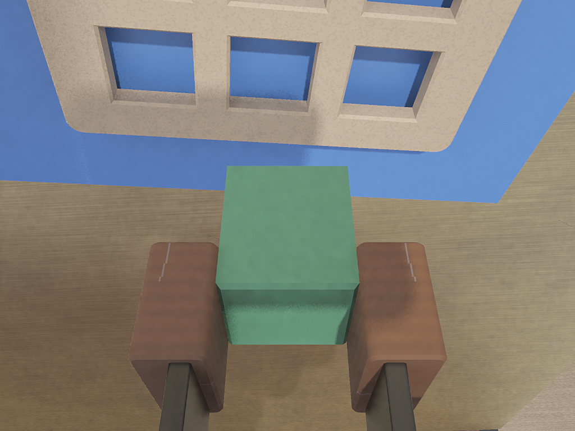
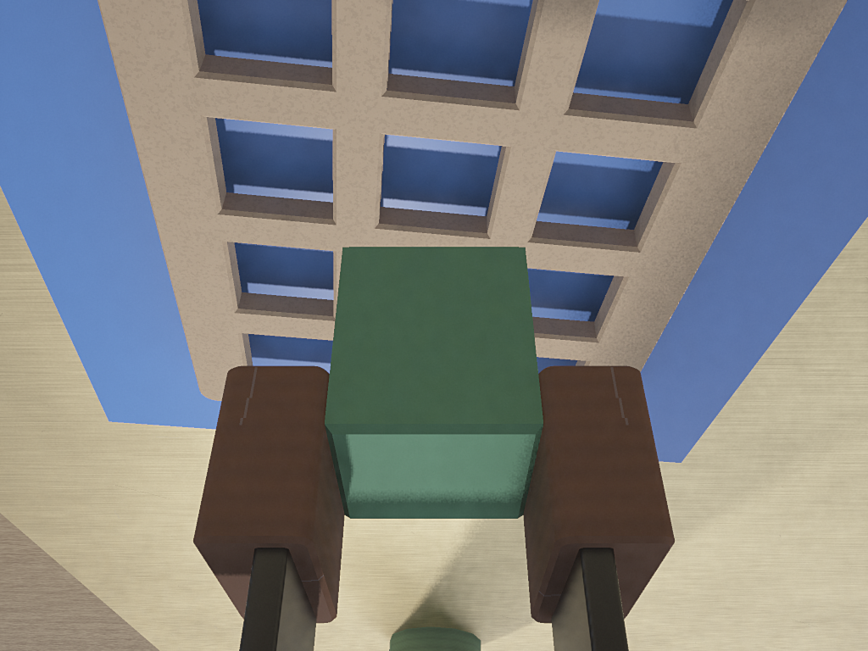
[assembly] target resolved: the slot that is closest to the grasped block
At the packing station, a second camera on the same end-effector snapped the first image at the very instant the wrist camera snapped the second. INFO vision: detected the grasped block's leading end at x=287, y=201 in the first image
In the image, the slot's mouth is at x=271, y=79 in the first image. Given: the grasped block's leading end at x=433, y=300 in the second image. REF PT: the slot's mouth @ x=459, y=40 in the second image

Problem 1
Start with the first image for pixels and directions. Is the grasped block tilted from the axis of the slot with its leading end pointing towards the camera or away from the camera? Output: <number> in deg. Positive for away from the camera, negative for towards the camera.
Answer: 0
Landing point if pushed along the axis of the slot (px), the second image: x=441, y=81
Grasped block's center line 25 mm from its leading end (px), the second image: x=433, y=471
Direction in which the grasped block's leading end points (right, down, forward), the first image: [0.00, -0.79, 0.62]
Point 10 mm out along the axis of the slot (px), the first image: x=272, y=102
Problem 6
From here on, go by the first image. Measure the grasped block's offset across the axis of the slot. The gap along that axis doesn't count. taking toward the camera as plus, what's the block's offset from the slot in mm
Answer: +7.8 mm
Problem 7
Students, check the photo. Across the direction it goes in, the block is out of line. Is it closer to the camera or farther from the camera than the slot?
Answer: Closer
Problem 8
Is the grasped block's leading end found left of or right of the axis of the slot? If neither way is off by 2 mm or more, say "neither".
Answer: Right
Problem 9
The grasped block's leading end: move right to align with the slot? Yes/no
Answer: No
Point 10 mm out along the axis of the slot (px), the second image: x=459, y=75
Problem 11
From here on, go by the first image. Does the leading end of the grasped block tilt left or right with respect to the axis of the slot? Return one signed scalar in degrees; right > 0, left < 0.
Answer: 1
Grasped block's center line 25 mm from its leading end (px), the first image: x=287, y=313
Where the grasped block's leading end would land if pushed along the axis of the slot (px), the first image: x=282, y=54
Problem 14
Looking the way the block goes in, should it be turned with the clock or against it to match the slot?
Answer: With it
